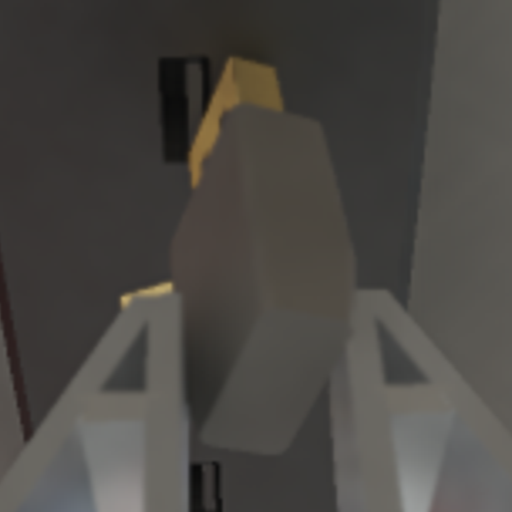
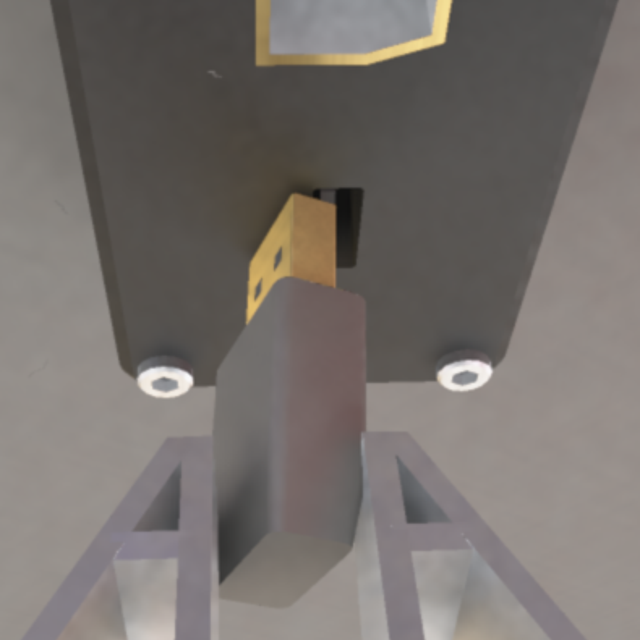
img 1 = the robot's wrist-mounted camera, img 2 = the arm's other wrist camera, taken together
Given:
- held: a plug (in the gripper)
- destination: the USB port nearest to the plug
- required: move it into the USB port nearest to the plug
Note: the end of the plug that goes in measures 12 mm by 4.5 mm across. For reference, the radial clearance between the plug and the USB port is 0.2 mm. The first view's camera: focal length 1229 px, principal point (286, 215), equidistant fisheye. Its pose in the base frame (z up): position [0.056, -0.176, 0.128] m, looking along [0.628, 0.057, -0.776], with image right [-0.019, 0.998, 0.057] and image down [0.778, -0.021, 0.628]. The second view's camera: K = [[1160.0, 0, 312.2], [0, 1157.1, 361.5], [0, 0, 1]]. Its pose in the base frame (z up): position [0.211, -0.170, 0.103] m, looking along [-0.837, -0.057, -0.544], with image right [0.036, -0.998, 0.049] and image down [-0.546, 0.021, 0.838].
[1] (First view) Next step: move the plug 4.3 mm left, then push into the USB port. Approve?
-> Not yet. Tilt the plug's tail end 3.8 deg left, pivoting on its tip. Twist it 20.5 deg counterclockwise, as seen from its tail end. Then make that move, and slide it straight in.
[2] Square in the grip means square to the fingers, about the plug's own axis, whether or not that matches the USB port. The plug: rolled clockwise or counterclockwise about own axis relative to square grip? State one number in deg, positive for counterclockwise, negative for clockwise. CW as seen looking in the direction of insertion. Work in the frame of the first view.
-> -20.6
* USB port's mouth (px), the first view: (185, 111)
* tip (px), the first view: (230, 112)
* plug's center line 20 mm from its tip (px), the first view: (252, 247)
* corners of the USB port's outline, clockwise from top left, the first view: (157, 57), (210, 55), (212, 163), (162, 164)
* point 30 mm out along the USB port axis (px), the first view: (183, 331)
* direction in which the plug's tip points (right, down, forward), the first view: [-0.12, -0.63, 0.77]
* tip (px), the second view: (291, 234)
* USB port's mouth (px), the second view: (335, 229)
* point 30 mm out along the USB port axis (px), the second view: (356, 503)
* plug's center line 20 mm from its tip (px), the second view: (285, 407)
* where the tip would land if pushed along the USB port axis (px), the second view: (291, 231)
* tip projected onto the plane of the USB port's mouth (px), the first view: (230, 109)
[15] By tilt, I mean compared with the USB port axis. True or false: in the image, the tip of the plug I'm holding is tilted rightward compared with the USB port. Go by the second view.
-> True
